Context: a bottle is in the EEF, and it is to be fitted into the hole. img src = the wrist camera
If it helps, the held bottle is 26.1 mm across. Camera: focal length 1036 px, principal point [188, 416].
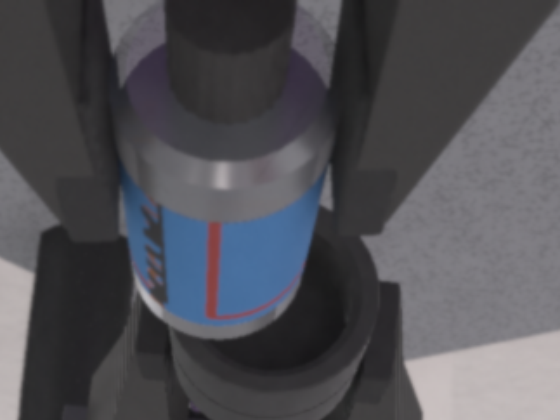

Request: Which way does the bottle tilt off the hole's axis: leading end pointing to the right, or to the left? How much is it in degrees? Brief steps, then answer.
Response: Leading end at [217, 264]
50 mm back along its center line: [227, 70]
If it were straight, that would be at [217, 80]
The difference has a component of 8.9 px to the right
At about 9.23 px/mm, that's 8.9 / 9.23 = 1.0 mm
Its tail end leans asin(1.0 / 50) = 1° that way, so its leading end points to the left
=> Left, 1°
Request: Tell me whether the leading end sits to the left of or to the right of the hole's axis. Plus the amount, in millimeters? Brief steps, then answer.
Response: Leading end at [217, 264], hole at [272, 290]
Gap along the axis ≈ 14.2 mm
Pushed straight in, it lands at [217, 297]
Its miss has a component of 54.5 px to the left
Scale that way ≈ 5.96 px/mm
Offset = 54.5 / 5.96 = 9.1 mm
=> Left, 9.1 mm
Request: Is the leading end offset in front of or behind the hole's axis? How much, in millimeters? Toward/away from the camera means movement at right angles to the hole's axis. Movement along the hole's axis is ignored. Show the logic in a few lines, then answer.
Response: Leading end at [217, 264], hole at [272, 290]
Gap along the axis ≈ 14.2 mm
Pushed straight in, it lands at [217, 297]
Its miss has a component of 10.7 px toward the viewer
Scale that way ≈ 5.58 px/mm
Offset = 10.7 / 5.58 = 1.9 mm
=> In front, 1.9 mm
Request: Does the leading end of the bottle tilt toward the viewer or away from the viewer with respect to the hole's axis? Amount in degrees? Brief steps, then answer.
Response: If it were straight, the bottle would be seen about 23° from end-on
It's seen about 25° from end-on
Its tail end leans 25 - 23 = 2° away from the viewer, so its leading end points toward the viewer
=> Toward, 2°
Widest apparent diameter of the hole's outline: 162 px
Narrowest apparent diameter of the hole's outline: 151 px
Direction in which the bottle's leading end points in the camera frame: [0.01, 0.28, 0.96]
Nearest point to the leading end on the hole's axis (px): [277, 256]
